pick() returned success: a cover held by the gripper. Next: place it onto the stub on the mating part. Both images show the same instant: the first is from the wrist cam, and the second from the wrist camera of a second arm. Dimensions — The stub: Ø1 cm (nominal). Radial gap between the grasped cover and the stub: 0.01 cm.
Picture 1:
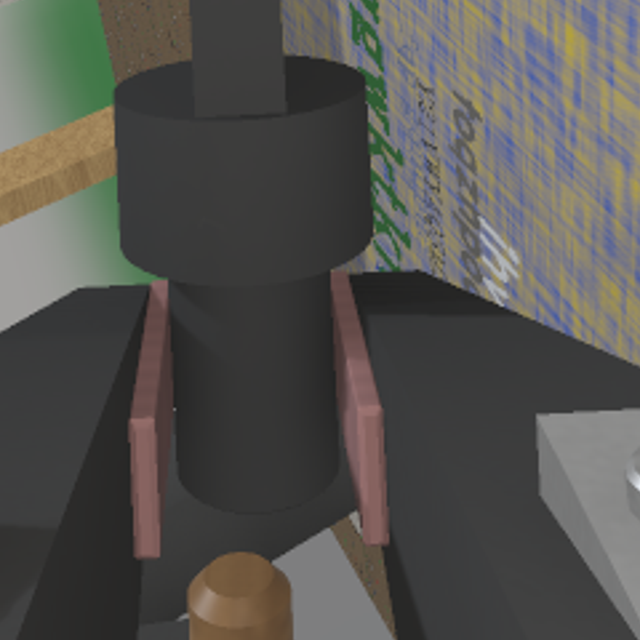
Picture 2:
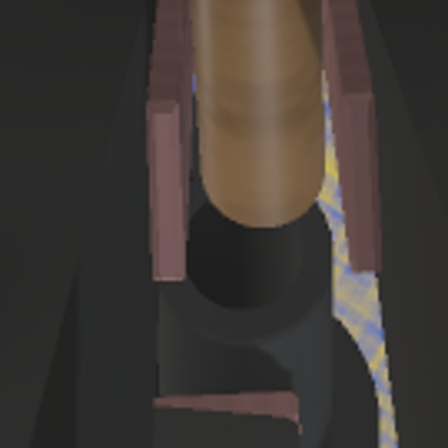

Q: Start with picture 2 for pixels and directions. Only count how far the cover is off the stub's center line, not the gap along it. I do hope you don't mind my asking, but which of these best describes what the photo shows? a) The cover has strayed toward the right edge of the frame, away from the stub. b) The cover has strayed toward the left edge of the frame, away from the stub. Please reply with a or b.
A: b
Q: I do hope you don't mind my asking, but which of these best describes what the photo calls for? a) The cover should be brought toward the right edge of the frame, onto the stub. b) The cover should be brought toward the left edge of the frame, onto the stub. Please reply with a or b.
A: a
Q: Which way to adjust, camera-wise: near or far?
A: Near.
